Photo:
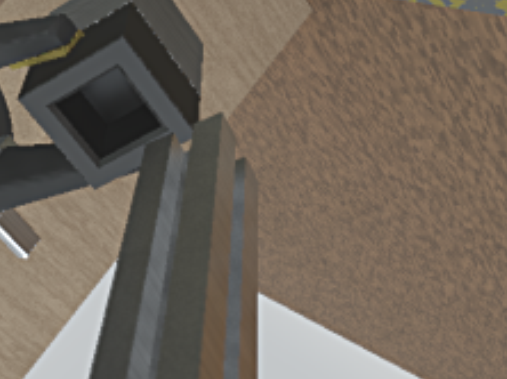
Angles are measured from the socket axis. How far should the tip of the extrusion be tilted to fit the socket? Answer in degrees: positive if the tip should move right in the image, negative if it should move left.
-2°

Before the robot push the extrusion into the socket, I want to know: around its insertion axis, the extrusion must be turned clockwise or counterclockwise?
Counterclockwise

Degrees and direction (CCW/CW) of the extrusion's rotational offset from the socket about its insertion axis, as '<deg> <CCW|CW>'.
6 CW

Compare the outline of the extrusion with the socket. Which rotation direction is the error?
Clockwise

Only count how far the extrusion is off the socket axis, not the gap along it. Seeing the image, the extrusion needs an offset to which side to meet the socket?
The left

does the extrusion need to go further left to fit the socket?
yes

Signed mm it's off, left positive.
-25 mm

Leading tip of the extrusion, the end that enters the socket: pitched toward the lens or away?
Away

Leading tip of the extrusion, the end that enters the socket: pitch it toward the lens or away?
Toward the lens

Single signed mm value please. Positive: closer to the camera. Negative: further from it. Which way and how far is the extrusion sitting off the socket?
9

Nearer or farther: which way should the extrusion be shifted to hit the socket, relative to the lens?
Farther

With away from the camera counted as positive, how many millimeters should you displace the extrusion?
9 mm
